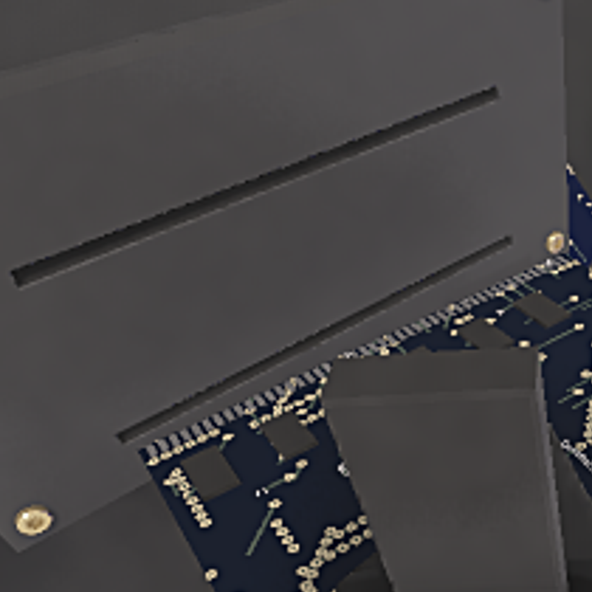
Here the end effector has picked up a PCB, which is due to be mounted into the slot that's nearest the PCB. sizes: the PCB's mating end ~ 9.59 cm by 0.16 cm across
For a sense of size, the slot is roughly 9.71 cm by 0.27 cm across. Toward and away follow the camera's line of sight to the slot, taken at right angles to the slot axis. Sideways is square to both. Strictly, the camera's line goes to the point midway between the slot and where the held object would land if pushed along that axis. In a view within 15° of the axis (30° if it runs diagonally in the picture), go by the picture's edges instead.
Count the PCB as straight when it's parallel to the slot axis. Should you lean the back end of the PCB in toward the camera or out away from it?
away
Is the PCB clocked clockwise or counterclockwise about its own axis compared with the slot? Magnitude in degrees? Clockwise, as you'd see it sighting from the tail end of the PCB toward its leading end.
0°
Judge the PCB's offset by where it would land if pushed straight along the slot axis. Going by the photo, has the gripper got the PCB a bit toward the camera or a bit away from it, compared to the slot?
A bit toward the camera, 4 mm.
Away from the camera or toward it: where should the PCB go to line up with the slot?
Away from it
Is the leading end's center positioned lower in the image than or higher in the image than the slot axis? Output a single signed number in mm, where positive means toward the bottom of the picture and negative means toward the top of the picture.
-2
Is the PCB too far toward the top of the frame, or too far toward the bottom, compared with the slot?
Too far toward the top
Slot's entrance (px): [342, 326]
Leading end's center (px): [378, 341]
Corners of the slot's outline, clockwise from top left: [124, 431], [506, 237], [507, 247], [131, 441]
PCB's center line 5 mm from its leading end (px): [390, 352]
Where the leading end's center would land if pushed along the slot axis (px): [338, 310]
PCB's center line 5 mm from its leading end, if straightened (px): [392, 353]
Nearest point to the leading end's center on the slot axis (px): [382, 357]
